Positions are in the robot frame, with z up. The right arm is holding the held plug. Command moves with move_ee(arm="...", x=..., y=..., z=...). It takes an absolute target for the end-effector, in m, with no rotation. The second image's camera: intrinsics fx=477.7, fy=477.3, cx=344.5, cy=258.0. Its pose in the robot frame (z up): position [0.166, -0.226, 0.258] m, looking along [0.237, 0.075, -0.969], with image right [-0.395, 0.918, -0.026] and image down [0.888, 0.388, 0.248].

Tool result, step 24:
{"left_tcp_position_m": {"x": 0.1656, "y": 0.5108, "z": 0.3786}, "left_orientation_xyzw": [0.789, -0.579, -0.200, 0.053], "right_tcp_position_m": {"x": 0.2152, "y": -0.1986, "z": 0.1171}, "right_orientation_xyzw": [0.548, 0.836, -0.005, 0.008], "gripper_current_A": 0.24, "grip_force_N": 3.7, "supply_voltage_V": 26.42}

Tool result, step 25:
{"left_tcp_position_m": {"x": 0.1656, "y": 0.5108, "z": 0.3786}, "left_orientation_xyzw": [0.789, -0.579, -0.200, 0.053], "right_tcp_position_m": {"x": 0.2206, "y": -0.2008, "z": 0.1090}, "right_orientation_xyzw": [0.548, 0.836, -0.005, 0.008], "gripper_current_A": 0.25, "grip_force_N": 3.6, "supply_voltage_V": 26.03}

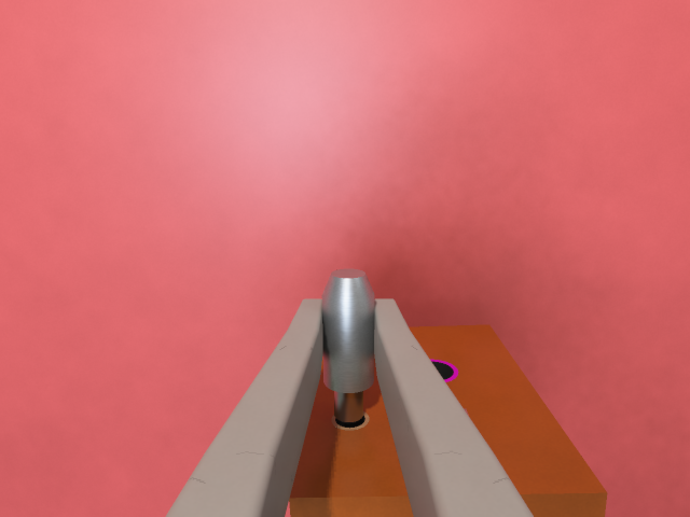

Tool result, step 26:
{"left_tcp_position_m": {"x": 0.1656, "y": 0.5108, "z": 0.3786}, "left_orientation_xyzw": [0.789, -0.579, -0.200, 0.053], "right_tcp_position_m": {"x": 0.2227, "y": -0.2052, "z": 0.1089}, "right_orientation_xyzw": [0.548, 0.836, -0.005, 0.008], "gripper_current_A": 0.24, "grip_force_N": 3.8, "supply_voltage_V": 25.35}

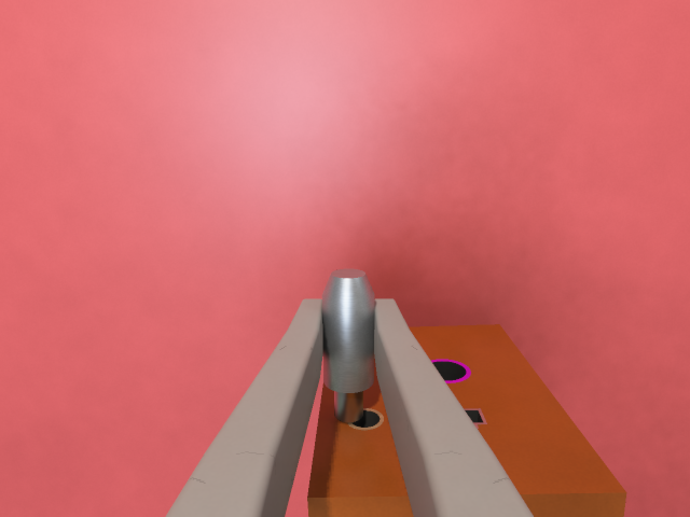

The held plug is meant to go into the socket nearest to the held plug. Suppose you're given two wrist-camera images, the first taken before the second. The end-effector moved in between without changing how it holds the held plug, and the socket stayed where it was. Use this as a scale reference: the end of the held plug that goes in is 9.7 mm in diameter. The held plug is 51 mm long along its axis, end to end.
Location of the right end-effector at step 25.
{"x": 0.2206, "y": -0.2008, "z": 0.1090}

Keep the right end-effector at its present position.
move_ee(arm="right", x=0.2227, y=-0.2052, z=0.1089)
